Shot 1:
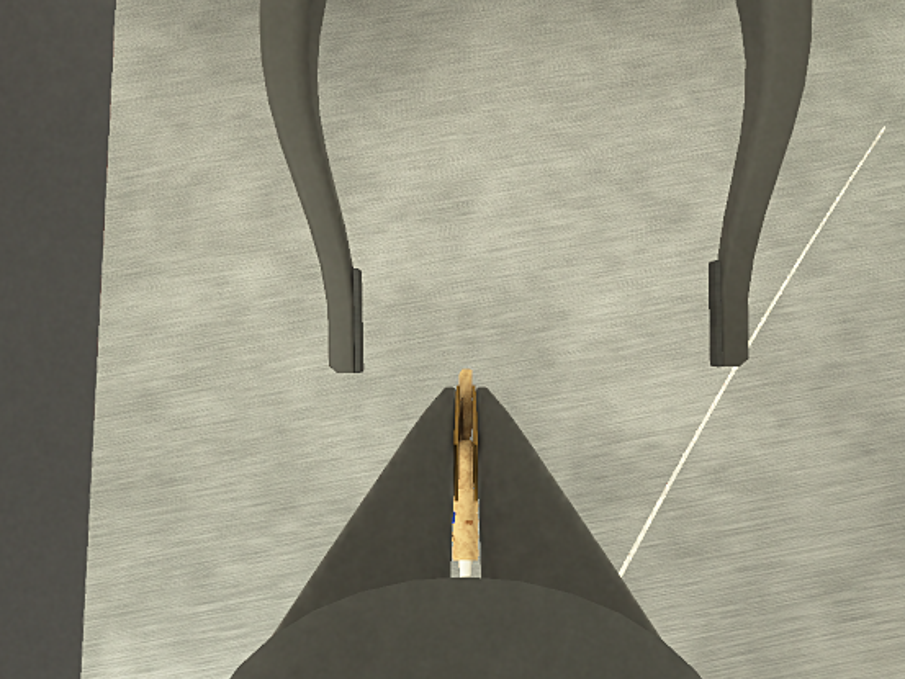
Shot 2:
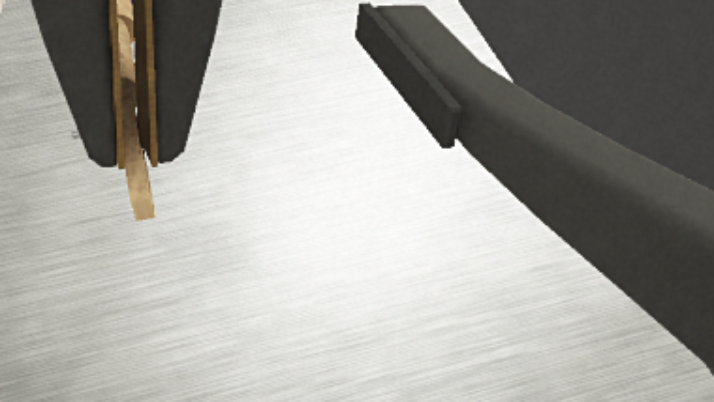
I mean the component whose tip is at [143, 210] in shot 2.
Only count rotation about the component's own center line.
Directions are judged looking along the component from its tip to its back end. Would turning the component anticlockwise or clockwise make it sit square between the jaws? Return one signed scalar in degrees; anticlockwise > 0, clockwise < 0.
-11

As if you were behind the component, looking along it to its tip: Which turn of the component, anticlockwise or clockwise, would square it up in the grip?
anticlockwise
